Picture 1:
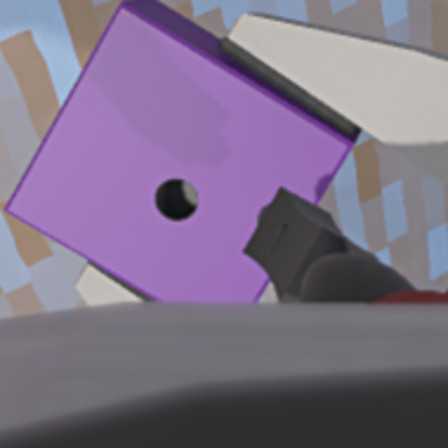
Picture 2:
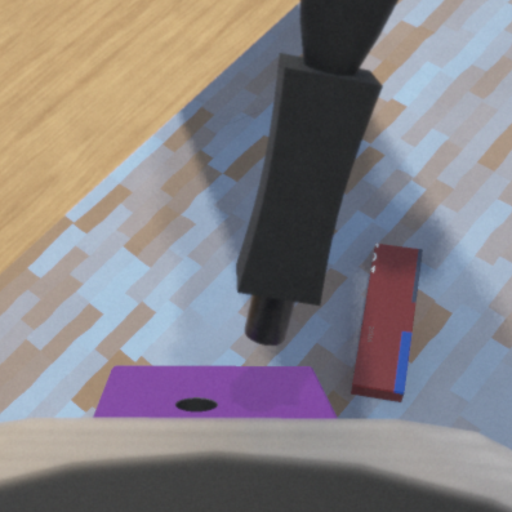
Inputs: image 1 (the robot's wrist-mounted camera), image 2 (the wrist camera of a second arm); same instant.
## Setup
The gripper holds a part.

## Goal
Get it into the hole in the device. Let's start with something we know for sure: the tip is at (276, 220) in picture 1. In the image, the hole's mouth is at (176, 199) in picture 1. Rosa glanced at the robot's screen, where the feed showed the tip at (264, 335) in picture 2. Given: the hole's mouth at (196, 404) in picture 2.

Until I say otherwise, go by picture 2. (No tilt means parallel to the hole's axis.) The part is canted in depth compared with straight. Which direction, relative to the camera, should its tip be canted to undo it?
Toward the camera
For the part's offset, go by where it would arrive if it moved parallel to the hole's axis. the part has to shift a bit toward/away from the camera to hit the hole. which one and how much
away, 13.8 mm
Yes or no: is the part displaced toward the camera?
Yes
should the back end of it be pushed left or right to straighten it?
left
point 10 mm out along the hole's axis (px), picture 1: (161, 213)
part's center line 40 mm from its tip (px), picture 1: (344, 297)
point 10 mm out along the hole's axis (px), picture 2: (196, 341)
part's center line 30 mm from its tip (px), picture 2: (323, 94)
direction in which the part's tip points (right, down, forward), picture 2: [-0.18, 0.82, 0.54]
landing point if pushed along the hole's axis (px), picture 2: (261, 440)
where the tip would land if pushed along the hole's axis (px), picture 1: (289, 200)
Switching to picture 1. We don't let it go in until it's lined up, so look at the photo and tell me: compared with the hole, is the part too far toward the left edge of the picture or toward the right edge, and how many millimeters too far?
Toward the right edge, 16.7 mm
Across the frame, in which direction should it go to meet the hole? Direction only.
left
